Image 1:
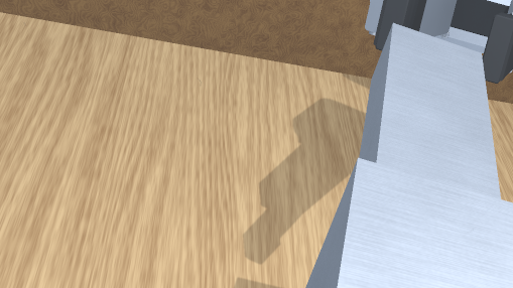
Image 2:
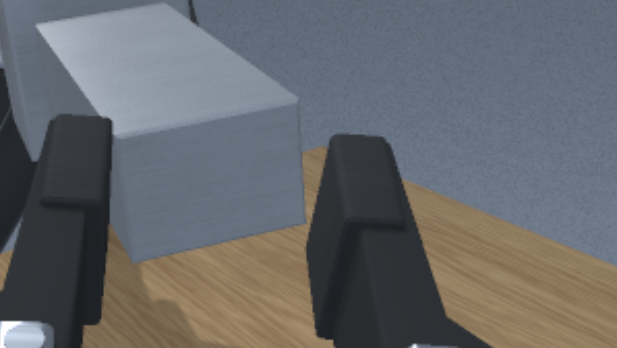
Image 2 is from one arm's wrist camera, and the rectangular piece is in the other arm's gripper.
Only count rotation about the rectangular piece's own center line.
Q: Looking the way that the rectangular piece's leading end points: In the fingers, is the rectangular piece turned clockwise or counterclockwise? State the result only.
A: Clockwise

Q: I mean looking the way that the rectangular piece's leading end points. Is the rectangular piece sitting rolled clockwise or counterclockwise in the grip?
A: Clockwise

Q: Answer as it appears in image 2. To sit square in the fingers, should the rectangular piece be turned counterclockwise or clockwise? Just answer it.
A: Clockwise

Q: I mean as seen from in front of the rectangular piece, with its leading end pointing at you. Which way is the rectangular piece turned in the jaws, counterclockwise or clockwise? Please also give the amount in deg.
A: Counterclockwise, 20°
